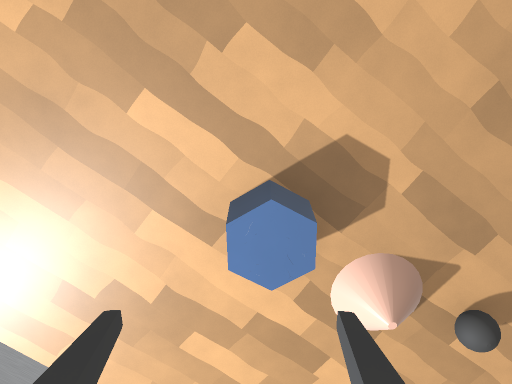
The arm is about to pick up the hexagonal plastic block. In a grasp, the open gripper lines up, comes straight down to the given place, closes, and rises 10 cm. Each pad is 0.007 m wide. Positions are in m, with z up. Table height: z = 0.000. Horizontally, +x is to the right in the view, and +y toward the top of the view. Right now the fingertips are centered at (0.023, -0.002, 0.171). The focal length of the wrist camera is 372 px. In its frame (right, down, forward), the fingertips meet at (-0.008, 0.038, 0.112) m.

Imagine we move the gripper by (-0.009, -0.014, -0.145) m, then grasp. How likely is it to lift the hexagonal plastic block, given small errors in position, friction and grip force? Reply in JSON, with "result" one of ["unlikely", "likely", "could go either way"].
{"result": "unlikely"}

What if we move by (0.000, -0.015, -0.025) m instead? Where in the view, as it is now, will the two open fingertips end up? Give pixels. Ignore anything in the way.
(149, 306) and (320, 307)

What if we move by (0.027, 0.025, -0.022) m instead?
(214, 214) and (409, 215)
